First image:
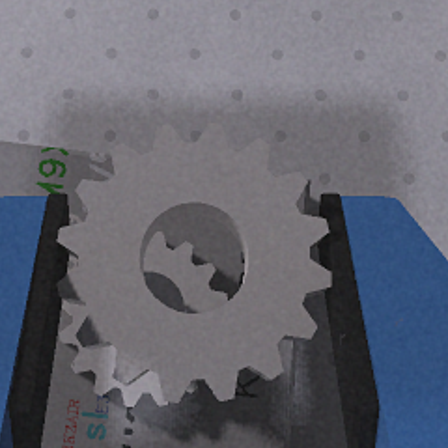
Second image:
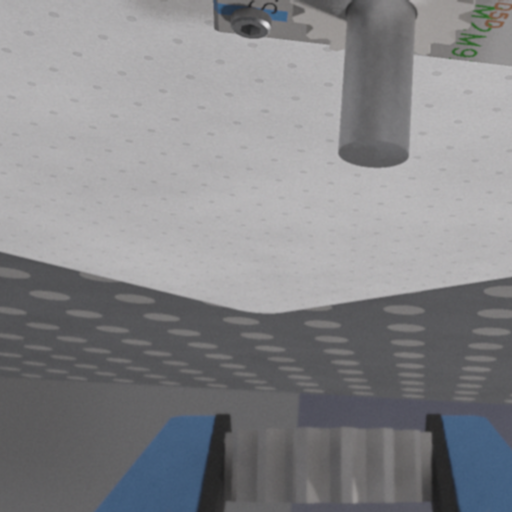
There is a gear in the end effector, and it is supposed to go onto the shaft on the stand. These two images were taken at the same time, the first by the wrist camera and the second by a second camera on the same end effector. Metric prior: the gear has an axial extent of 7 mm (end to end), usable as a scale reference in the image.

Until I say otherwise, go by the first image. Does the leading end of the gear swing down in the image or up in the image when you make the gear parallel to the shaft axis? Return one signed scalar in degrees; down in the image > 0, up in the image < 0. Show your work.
Leading end at (194, 266)
10 mm back along its center line: (194, 253)
If it were straight, that would be at (202, 254)
The difference has a component of 0.8 px up in the image
At about 12.94 px/mm, that's 0.8 / 12.94 = 0.1 mm
Its tail end leans asin(0.1 / 10) = 1° that way, so its leading end points down in the image
Final answer: -1
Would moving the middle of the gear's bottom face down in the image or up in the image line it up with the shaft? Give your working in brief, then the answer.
Leading end at (194, 266), shaft at (148, 308)
Gap along the axis ≈ 32.4 mm
Pushed straight on, it lands at (175, 292)
Its miss has a component of 16.3 px up in the image
Scale that way ≈ 8.95 px/mm
Offset = 16.3 / 8.95 = 1.8 mm
Final answer: Down
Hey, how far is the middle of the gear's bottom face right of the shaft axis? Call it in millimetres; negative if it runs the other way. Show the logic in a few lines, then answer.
Leading end at (194, 266), shaft at (148, 308)
Gap along the axis ≈ 32.4 mm
Pushed straight on, it lands at (175, 292)
Its miss has a component of 27.4 px right
Scale that way ≈ 8.67 px/mm
Offset = 27.4 / 8.67 = 3.2 mm
Final answer: 3.2
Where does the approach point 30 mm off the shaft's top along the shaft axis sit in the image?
(156, 289)
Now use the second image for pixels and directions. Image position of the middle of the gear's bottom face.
(328, 434)
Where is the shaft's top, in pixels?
(373, 154)
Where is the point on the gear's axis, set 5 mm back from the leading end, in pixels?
(328, 480)
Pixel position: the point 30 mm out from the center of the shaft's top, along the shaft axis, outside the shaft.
(358, 412)
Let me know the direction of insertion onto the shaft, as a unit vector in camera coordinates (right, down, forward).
[0.07, -0.97, 0.24]
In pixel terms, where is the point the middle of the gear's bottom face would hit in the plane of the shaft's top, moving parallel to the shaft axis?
(346, 159)
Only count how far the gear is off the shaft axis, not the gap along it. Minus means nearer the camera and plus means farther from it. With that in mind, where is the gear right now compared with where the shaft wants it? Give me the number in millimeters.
+1.8 mm
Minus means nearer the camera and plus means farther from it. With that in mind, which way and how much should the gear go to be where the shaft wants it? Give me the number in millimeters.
-1.8 mm
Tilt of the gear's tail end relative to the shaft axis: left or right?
Right
